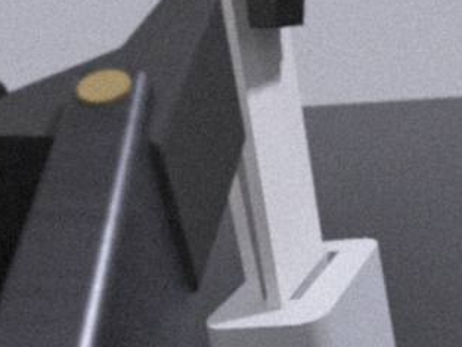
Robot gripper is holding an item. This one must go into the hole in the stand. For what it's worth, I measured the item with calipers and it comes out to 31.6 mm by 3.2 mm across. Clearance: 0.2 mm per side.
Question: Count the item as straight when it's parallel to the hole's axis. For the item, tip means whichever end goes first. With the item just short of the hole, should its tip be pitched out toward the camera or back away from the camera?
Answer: Out toward the camera

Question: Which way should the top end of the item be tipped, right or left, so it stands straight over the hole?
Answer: It should be tipped left.

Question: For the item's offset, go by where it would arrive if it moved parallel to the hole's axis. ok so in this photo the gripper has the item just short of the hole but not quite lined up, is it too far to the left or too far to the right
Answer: too far to the left

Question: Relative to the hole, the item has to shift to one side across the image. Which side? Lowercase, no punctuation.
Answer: right

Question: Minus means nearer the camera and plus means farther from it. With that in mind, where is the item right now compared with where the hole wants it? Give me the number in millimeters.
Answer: -3.7 mm
